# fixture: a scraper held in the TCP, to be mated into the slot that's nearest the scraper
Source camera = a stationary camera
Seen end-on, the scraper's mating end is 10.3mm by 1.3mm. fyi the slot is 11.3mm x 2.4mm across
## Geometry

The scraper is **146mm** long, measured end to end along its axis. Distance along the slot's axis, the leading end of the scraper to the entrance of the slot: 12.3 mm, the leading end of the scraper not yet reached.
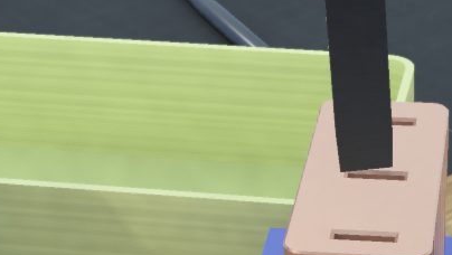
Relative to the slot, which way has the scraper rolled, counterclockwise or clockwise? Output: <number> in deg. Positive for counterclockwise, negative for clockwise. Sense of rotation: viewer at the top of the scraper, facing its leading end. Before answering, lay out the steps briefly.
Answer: Across its leading end, its midline runs from (340,171) to (392,166)
Matched to the slot, that would run from (340,169) to (392,168)
So it's rolled about 11° counterclockwise
So: 11

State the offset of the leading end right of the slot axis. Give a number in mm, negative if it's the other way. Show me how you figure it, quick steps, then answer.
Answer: Leading end at (366,168), slot at (364,235)
Gap along the axis ≈ 12.3 mm
Pushed straight in, it lands at (366,226)
Its miss has a component of 2.4 px right
Scale that way ≈ 5.38 px/mm
Offset = 2.4 / 5.38 = 0.4 mm
So: 0.4

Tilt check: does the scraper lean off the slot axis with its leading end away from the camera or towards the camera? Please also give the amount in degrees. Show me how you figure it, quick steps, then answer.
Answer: If it were straight, the scraper would be seen about 61° from end-on
It's seen about 61° from end-on
Its top leans 61 - 61 = 0°
So: 0°

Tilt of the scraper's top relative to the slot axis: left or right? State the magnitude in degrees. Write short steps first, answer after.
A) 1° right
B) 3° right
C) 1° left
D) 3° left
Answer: Leading end at (366,168)
30 mm back along its center line: (356,18)
If it were straight, that would be at (366,17)
The difference has a component of 10.1 px left
At about 5.77 px/mm, that's 10.1 / 5.77 = 1.8 mm
Its top leans asin(1.8 / 30) = 3° that way, so its leading end points right
So: D

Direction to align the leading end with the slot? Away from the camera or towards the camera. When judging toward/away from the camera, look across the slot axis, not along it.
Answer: towards

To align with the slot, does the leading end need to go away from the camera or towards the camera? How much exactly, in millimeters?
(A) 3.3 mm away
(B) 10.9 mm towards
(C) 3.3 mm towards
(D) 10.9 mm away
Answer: C
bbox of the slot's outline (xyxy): [333, 230, 395, 240]
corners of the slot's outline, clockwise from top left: (334,230), (395,233), (394,240), (333,237)
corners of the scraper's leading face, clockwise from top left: (340,170), (392,165), (392,167), (340,172)
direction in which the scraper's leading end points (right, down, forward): [0.07, 0.85, 0.52]
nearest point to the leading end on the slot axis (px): (363,177)
